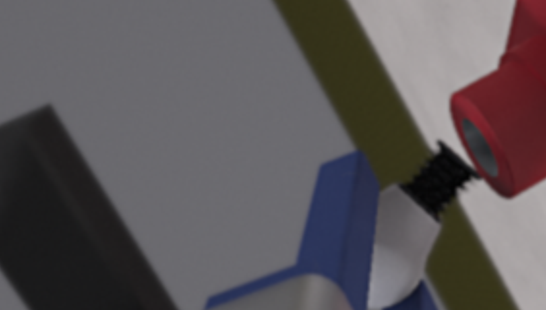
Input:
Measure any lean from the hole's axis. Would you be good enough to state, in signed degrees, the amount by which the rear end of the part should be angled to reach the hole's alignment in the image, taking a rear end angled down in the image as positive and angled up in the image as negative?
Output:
-18.3°
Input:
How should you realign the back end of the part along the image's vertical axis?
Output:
Tilt it up
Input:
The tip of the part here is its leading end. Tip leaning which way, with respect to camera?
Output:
Toward the camera.
